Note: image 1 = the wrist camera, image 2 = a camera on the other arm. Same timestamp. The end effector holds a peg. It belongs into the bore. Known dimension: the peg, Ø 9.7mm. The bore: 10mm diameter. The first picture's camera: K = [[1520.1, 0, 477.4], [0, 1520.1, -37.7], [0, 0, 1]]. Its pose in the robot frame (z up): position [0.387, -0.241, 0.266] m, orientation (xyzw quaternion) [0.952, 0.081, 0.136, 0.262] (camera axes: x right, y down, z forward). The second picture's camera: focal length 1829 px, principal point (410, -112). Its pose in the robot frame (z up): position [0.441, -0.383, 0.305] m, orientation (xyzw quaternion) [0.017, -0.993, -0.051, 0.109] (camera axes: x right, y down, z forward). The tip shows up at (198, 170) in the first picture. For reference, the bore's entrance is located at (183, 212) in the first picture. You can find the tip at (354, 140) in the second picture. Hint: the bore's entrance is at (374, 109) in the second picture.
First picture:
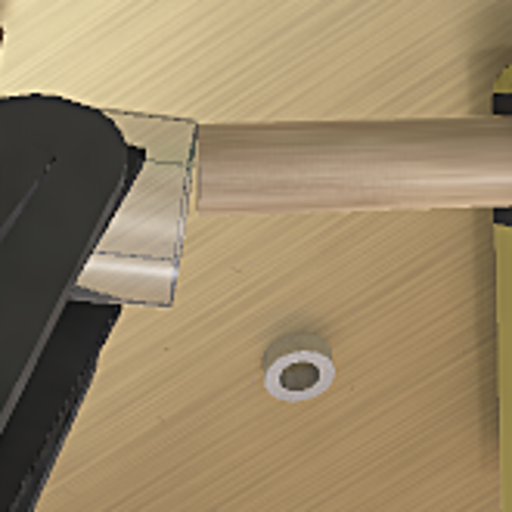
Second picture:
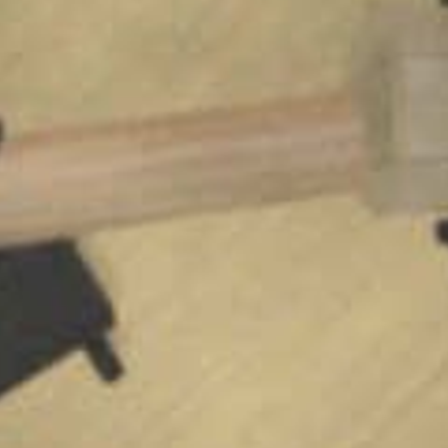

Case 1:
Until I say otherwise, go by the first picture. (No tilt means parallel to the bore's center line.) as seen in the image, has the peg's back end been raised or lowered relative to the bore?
it's been raised.
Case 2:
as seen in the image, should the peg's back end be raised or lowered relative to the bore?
it should be lowered.
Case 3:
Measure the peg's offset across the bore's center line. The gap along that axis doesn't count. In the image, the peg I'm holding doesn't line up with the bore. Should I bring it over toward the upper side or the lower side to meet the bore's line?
lower
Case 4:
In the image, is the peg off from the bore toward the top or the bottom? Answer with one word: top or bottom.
top
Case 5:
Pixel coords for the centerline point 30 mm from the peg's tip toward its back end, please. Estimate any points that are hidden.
(478, 161)
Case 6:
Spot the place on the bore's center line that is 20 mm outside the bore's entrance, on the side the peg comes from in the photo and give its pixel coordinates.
(372, 233)
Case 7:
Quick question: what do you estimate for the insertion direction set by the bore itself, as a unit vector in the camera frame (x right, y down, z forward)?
[-0.97, -0.14, -0.20]
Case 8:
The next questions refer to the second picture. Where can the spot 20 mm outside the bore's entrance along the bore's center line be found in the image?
(160, 116)
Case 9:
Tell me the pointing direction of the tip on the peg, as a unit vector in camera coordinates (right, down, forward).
[0.96, -0.11, 0.24]
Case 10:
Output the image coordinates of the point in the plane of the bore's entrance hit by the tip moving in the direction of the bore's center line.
(363, 139)
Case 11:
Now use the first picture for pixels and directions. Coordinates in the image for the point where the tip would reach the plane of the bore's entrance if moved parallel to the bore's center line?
(189, 169)
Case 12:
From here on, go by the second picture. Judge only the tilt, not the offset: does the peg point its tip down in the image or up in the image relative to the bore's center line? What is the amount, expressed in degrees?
Up, 6°
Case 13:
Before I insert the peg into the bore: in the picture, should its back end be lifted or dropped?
Lifted
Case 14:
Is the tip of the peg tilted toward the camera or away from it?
toward
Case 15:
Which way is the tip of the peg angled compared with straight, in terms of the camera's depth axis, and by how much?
Toward the camera, 6°
